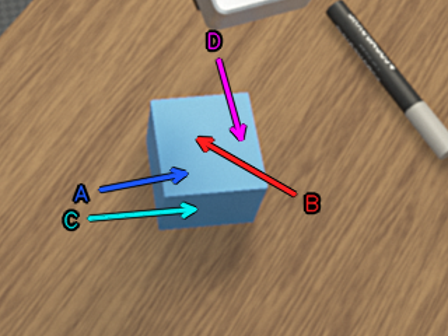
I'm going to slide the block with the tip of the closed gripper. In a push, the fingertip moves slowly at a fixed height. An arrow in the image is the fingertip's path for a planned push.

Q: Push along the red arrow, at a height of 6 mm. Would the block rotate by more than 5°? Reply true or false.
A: true
